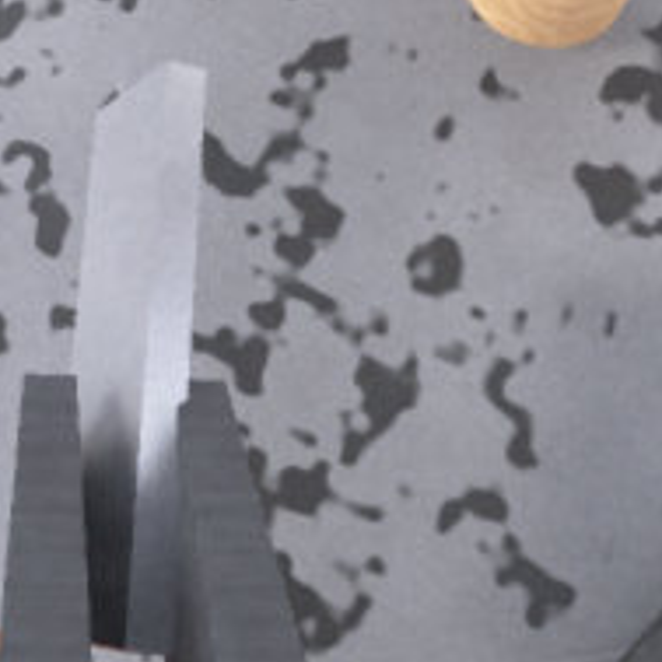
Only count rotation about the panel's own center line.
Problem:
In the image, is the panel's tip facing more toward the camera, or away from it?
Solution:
Away
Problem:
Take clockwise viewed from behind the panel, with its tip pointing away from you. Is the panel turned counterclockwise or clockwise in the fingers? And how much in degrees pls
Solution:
19° clockwise
